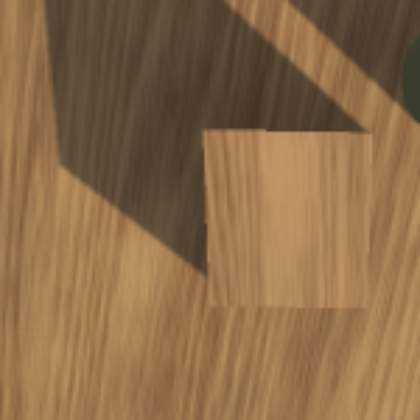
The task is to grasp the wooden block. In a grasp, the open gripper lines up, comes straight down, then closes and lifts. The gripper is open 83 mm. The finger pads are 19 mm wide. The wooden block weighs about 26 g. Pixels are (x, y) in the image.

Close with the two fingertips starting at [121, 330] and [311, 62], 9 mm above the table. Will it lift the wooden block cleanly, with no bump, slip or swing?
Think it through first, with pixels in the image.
Way in: clear.
The fingers overlap it by 19 mm from their tips.
They meet a corner or a slope.
That's too steep for friction to hold.
Answer: No.
